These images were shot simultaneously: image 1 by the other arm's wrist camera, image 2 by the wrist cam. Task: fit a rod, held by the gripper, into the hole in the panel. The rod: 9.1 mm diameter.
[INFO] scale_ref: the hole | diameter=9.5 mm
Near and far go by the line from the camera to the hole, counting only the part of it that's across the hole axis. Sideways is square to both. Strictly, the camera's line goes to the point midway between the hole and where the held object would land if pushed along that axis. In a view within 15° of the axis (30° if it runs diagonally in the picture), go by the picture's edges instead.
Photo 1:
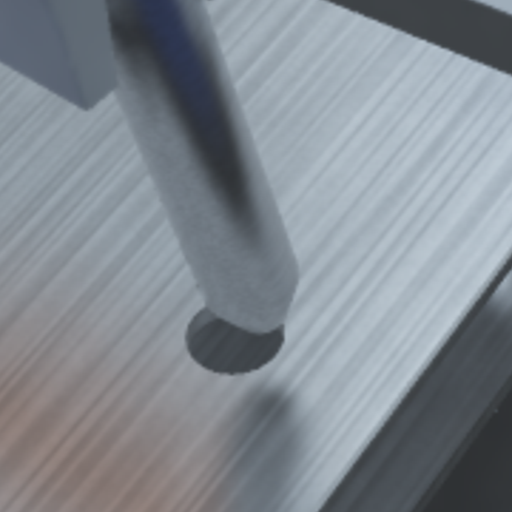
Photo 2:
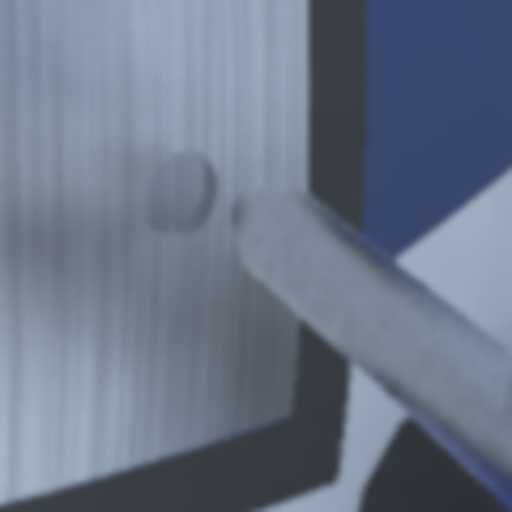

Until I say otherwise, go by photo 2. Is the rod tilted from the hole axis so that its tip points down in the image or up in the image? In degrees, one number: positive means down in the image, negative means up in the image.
-10
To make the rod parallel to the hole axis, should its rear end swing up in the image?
yes
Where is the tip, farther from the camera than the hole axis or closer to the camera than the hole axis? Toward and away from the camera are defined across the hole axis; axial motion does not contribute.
farther
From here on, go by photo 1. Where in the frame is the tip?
[261, 309]
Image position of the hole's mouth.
[235, 335]
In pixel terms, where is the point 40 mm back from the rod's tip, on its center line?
[159, 50]
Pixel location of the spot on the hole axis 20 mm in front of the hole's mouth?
[216, 194]
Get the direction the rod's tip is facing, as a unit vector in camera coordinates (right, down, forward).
[0.17, 0.52, 0.84]
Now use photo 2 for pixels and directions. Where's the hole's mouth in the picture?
[181, 195]
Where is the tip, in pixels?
[249, 208]
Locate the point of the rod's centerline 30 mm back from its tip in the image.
[428, 356]
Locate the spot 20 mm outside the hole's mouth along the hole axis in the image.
[294, 247]
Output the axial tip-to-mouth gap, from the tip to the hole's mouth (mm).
6.9 mm
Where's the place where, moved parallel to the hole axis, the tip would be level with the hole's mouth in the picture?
[212, 192]
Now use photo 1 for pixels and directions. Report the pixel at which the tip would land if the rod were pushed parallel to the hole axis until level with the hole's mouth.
[267, 356]
